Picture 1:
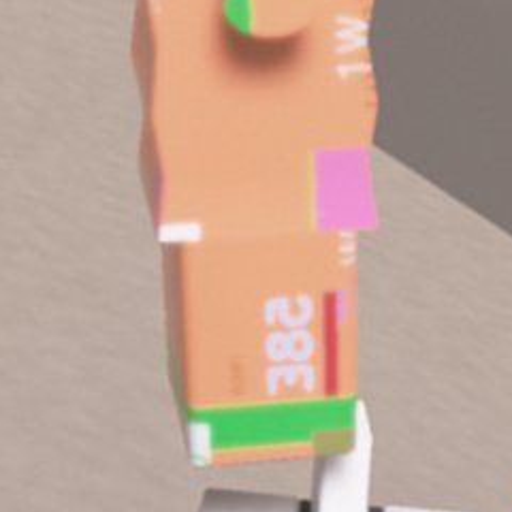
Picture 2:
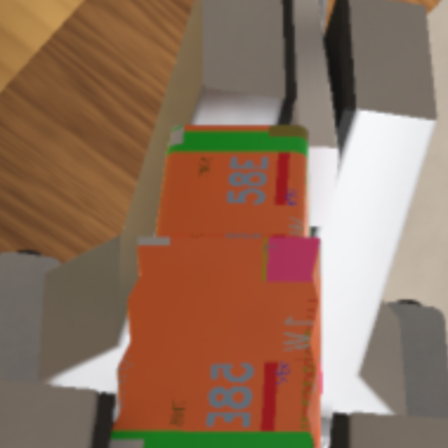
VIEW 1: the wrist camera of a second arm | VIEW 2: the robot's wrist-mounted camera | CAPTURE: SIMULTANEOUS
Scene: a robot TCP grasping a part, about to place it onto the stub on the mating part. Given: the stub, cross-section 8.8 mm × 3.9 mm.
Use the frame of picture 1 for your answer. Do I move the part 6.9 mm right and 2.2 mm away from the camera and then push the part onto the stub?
No. Swing the part's back end 4° right and 3° away from the camera, pivoting on its leading end. Twist it 6° clockwise, as seen from its back end. Then make that move, and guide it straight on.
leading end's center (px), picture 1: (259, 413)
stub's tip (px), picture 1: (343, 419)
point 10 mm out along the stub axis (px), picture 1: (351, 305)
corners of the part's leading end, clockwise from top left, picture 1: (167, 375), (321, 363), (359, 454), (191, 469)
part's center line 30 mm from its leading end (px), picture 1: (248, 48)
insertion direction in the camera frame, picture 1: [-0.08, 0.91, 0.40]
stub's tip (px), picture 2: (315, 187)
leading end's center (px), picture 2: (241, 203)
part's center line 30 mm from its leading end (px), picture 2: (224, 397)
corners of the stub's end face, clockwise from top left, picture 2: (299, 146), (339, 148), (330, 226), (291, 224)
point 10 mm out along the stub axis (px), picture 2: (321, 242)
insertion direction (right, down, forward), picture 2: [-0.04, -0.56, 0.82]
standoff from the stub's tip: 1.0 mm
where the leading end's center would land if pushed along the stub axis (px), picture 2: (241, 198)
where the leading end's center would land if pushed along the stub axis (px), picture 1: (259, 424)
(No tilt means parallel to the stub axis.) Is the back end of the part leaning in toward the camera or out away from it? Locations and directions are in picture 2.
away
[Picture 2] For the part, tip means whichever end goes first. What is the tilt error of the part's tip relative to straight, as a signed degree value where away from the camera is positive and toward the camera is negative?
-2°
